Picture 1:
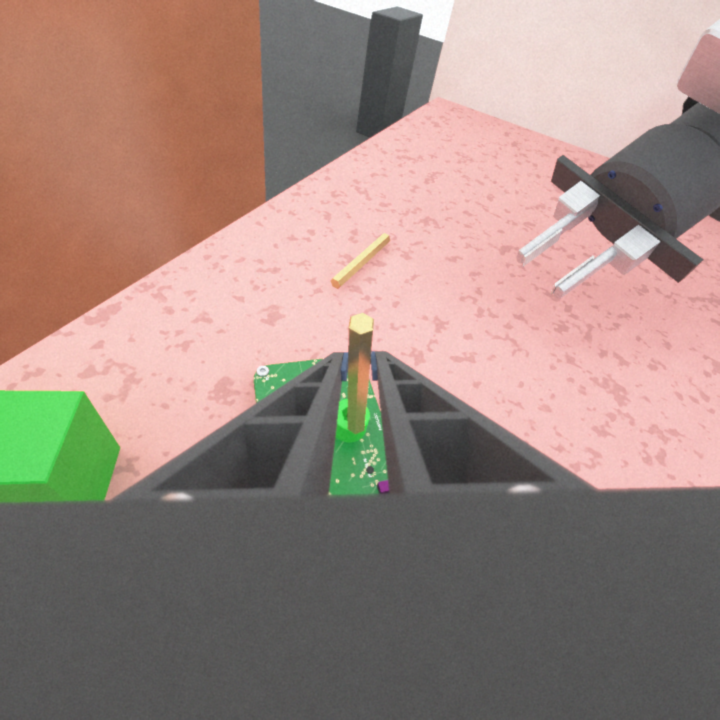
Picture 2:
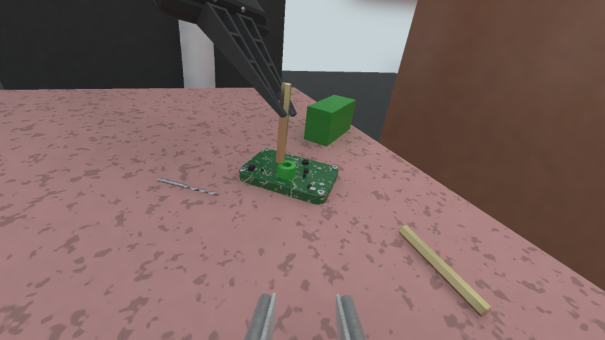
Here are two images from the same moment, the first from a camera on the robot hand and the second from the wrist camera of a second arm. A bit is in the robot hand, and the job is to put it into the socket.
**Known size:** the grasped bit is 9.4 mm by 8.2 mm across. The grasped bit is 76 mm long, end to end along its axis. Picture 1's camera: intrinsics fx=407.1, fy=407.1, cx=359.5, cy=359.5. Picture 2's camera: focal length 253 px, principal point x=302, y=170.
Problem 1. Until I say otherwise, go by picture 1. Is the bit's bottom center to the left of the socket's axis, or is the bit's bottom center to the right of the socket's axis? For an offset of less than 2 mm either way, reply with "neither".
right

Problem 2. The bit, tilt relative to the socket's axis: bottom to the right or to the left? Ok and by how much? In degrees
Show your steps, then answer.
Bottom at x=356, y=425
50 mm back along its center line: x=359, y=366
If it were straight, that would be at x=374, y=360
The difference has a component of 12.9 px to the left
At about 2.6 px/mm, that's 12.9 / 2.6 = 5.0 mm
Its top leans asin(5.0 / 50) = 6° that way, so its bottom points to the right
So: right, 6°

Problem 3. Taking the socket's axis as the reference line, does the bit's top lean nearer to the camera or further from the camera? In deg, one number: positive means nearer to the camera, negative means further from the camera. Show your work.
If it were straight, the bit would be seen about 31° from end-on
It's seen about 27° from end-on
Its top leans 31 - 27 = 4° nearer to the camera, so its bottom points further from the camera
So: 4

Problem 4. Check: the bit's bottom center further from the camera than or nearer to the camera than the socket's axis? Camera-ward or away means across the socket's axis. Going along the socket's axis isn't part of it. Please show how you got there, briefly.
Picture 1: bottom at x=356, y=425, socket at x=351, y=413
Picture 2: bottom at x=280, y=162, socket at x=287, y=164
Let g be the gap along the axis, d the offset away from picture 1's camera, and s the offset to the right in picture 1
s ≈ 3.6 mm
In picture 1 it looks -5.0 mm out along the axis: 0.54 g + 0.84 d - 0.01 s = -5.0
In picture 2 it looks 1.7 mm out along the axis: 0.87 g - 0.38 d - 0.33 s = 1.7
Solving: g = 0.6 mm, d = -6.3 mm
So: nearer

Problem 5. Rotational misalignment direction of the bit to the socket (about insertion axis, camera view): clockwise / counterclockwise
clockwise

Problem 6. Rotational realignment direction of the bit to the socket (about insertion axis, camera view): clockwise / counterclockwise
counterclockwise
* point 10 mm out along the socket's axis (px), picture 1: x=354, y=402
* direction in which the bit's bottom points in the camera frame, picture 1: [-0.03, 0.59, 0.81]
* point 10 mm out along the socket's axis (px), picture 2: x=287, y=155
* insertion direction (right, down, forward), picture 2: [-0.10, 0.85, 0.51]
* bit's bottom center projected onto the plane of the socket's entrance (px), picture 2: x=280, y=162
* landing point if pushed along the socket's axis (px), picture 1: x=356, y=426
